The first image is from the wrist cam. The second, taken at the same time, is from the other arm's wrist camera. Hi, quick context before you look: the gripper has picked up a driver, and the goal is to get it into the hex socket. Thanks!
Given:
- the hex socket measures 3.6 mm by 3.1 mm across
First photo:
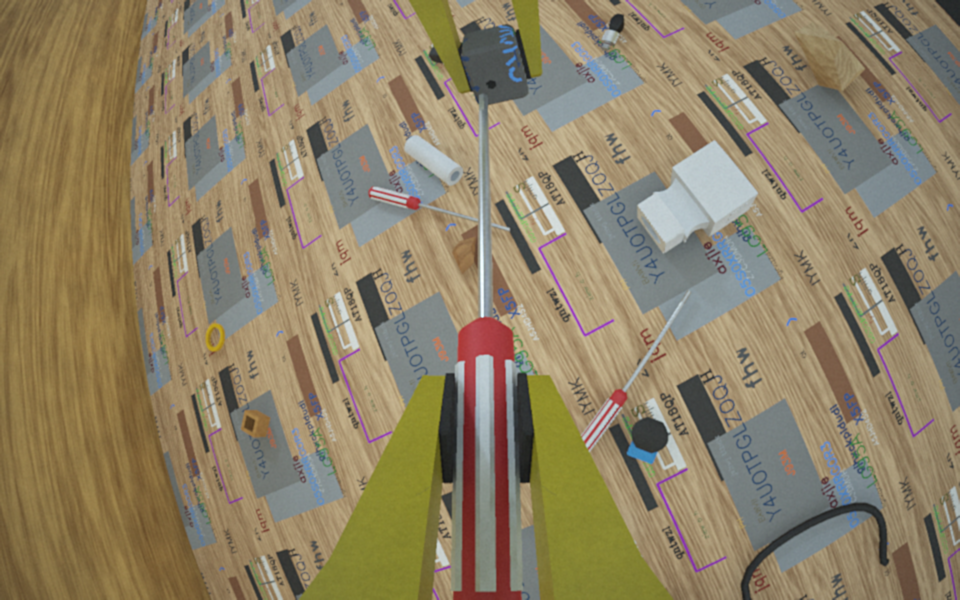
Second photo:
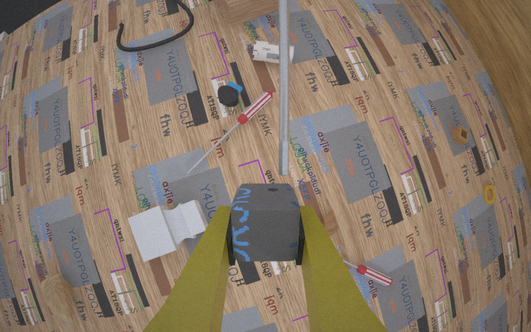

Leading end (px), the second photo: (283, 174)
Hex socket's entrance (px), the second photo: (273, 189)
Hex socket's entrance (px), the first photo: (491, 84)
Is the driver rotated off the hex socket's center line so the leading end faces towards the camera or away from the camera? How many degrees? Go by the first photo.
0 deg
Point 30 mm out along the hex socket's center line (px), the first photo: (493, 137)
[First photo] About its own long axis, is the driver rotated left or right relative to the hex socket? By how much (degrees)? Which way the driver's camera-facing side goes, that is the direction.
Unclear from this view: probably between 11 deg right and 41 deg right. I'd look again from closer, or from another side.
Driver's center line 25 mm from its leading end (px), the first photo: (483, 142)
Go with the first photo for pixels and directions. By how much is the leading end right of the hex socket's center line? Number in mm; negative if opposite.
-3
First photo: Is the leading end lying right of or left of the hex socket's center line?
Left
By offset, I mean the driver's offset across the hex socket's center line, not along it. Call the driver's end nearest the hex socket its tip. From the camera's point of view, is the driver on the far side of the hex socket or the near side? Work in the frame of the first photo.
The far side
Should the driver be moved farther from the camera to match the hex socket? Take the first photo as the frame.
No
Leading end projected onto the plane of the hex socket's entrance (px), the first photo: (483, 90)
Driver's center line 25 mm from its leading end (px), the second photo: (284, 88)
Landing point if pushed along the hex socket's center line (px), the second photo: (283, 188)
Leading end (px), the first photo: (483, 97)
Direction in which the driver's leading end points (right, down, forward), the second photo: [0.00, 0.98, 0.20]
